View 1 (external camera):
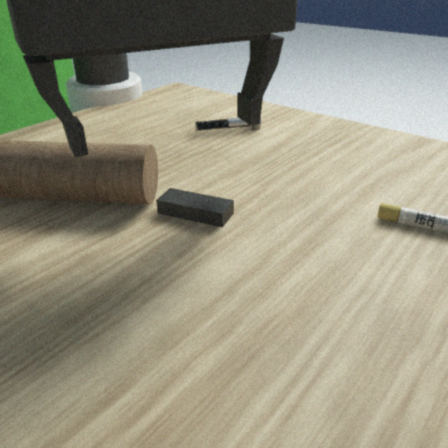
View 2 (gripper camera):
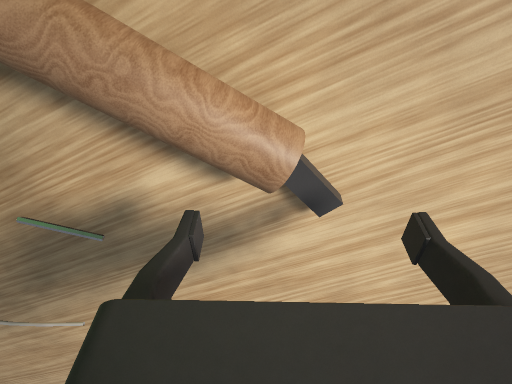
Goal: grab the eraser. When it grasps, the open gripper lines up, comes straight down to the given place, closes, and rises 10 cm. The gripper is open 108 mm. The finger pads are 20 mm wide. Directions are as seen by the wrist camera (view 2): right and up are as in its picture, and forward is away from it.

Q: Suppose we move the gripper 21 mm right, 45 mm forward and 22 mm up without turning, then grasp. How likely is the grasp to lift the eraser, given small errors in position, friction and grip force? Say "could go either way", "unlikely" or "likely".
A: likely

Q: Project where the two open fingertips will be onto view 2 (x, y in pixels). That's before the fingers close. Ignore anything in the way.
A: (244, 185) and (404, 186)

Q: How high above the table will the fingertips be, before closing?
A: 6 mm
